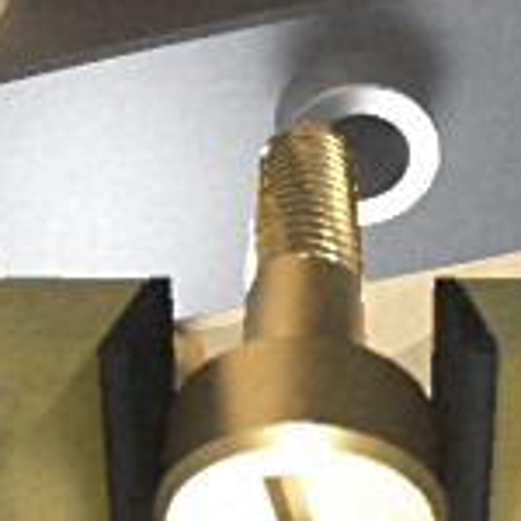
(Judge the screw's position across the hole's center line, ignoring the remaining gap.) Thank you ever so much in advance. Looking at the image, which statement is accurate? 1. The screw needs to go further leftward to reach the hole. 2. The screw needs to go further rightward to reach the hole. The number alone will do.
2
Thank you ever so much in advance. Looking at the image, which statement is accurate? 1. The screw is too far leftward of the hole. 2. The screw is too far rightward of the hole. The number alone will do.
1
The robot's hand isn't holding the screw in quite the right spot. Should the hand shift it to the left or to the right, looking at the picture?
It should shift it to the right.
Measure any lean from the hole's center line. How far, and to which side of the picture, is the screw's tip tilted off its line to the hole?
4° to the right
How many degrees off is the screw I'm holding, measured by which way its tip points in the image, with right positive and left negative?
4°
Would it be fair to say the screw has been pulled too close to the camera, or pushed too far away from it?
pulled
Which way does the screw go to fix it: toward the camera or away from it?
Away from the camera, 1.2 mm.
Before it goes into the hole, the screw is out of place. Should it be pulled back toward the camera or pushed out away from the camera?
Pushed out
